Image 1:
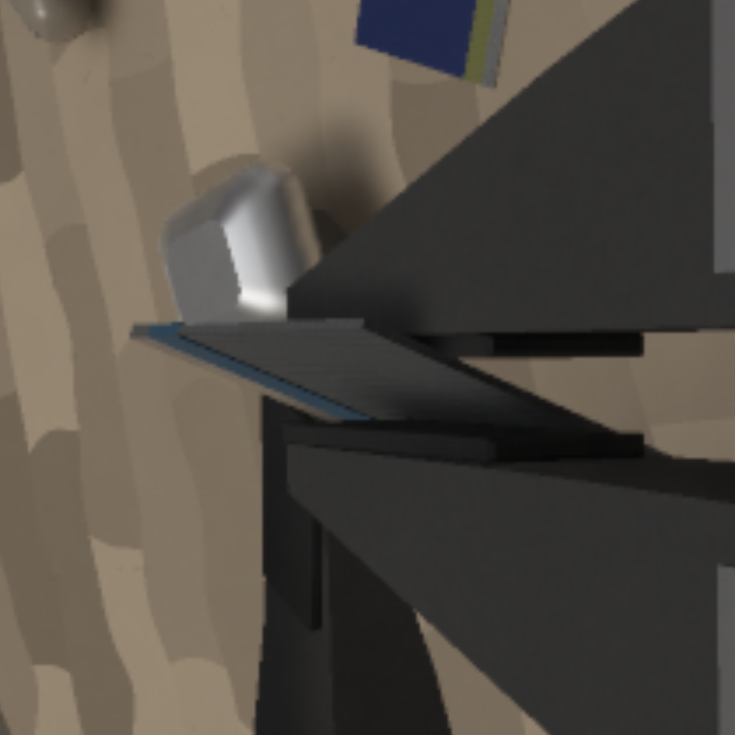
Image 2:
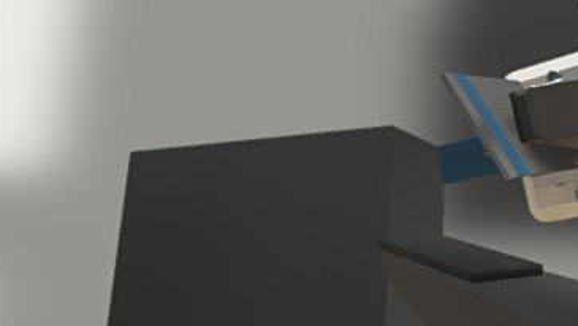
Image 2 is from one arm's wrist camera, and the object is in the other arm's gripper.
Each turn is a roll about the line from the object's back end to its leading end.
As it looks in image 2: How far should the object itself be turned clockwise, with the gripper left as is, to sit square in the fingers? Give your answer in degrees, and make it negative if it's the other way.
22

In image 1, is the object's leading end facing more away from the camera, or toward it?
away

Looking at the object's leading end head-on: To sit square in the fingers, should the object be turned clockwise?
yes
